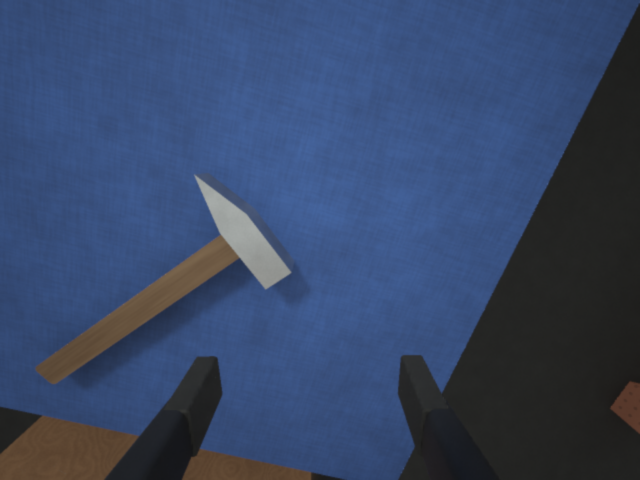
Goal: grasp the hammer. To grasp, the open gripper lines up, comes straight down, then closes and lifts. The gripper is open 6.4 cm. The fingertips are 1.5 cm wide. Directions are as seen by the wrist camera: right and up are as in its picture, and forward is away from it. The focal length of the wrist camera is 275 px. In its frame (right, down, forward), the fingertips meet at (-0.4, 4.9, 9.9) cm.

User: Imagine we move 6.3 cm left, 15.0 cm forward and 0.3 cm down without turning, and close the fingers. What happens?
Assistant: The fingers miss it, and close on air.

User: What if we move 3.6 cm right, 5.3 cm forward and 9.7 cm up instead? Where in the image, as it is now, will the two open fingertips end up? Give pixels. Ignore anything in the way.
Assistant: (320, 153) and (436, 151)

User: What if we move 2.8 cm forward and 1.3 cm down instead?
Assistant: (242, 374) and (381, 373)

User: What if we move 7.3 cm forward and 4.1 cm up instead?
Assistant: (262, 252) and (365, 251)

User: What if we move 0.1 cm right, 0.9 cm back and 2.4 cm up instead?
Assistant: (214, 316) and (409, 315)

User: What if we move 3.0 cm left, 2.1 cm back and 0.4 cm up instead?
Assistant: (88, 401) and (314, 400)

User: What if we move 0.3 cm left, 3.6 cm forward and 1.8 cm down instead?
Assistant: (241, 376) and (371, 376)

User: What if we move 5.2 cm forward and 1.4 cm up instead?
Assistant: (254, 303) and (371, 302)

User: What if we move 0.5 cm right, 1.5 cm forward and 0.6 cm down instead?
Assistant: (245, 371) and (399, 370)
